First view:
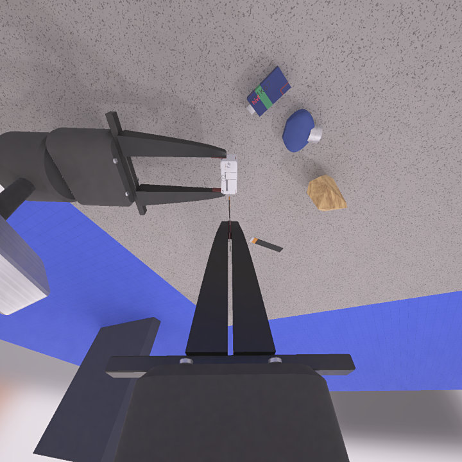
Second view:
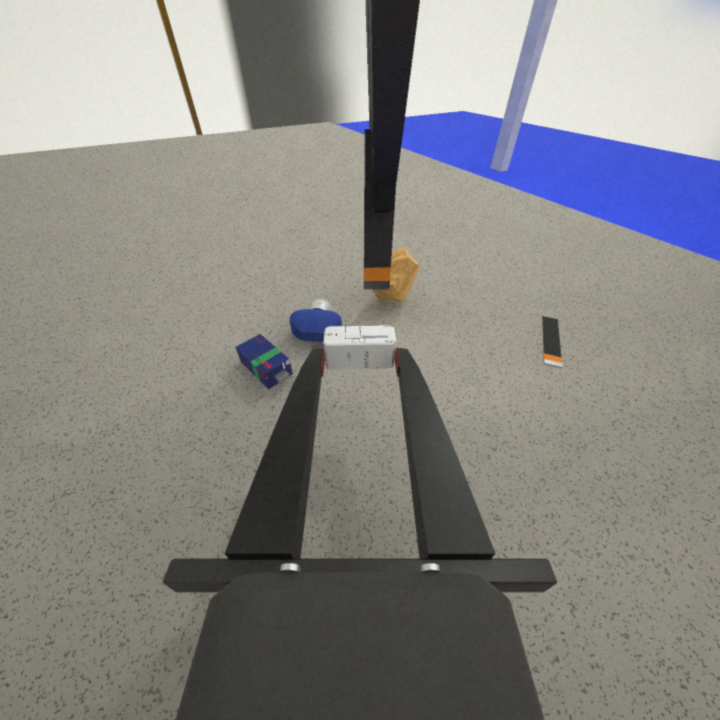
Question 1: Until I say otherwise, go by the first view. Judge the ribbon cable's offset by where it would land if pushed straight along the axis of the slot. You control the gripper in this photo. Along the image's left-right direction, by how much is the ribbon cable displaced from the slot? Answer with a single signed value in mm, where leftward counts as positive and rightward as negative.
-2 mm
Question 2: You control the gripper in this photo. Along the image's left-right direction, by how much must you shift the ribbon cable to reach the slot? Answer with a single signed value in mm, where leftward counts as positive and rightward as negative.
+2 mm
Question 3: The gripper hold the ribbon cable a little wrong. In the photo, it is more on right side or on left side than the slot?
Right side
